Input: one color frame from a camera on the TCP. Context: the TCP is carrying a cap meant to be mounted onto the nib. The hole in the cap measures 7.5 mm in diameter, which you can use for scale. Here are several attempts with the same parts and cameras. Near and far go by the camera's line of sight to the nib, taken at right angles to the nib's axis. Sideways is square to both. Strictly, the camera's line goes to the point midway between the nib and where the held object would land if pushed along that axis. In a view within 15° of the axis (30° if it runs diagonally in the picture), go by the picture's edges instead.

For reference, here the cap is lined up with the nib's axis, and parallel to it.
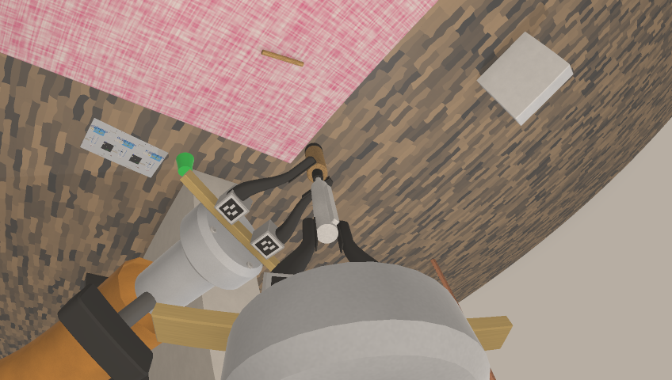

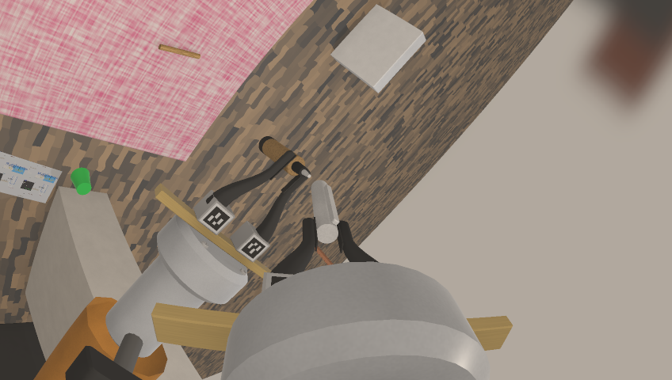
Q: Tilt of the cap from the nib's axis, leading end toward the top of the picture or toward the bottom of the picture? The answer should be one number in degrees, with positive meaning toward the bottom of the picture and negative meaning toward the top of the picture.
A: -15
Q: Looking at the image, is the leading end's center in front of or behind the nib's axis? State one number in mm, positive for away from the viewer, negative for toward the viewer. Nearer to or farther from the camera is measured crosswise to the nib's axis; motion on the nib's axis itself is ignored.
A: 1.1
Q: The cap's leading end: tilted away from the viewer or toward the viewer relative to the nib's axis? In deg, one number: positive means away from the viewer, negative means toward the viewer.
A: 21

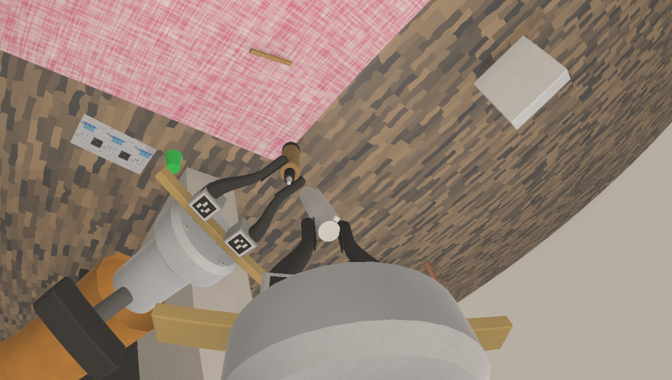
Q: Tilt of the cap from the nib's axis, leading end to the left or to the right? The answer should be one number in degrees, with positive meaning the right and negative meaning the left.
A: -8
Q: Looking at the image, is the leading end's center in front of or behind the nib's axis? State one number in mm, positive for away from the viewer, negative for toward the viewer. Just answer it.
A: 4.9
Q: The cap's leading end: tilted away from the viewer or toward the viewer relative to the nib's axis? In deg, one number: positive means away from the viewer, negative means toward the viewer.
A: 6
